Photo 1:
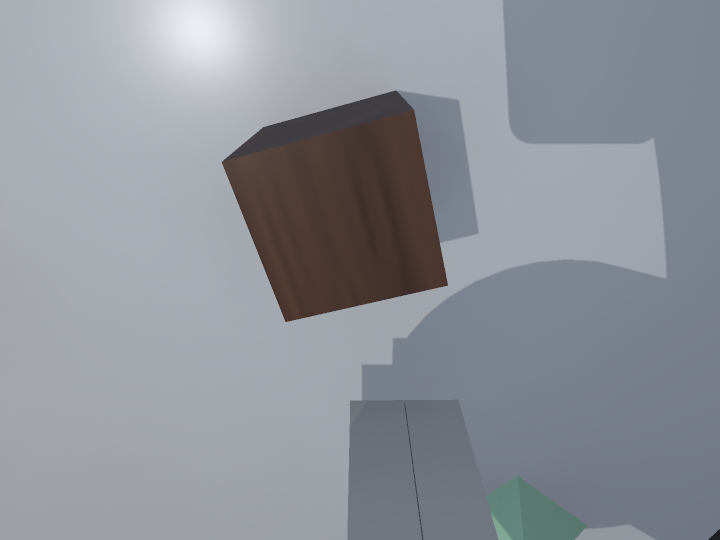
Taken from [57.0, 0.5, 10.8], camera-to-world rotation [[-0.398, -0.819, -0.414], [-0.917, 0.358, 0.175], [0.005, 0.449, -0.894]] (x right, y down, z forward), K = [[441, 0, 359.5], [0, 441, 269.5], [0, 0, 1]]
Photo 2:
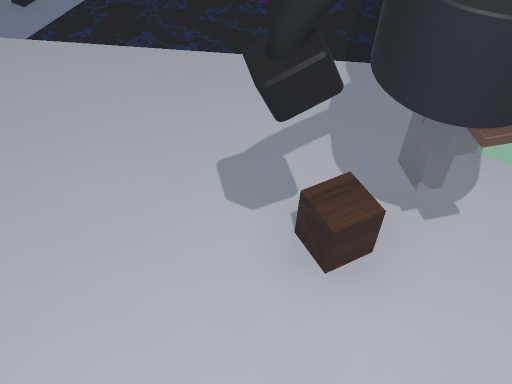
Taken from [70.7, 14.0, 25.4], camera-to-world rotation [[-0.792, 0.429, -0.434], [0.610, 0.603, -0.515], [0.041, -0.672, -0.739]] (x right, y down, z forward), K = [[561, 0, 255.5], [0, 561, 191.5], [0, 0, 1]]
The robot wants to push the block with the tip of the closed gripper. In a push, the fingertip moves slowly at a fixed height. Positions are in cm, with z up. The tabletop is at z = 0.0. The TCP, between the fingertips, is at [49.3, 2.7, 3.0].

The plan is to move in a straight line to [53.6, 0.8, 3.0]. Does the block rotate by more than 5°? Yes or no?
Yes

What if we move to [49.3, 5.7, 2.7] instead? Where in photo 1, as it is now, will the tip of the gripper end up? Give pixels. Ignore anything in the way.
[294, 445]

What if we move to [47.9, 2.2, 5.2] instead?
[459, 535]

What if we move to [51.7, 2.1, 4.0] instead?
[392, 364]

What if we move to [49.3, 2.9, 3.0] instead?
[395, 420]

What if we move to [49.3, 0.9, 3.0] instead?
[476, 394]
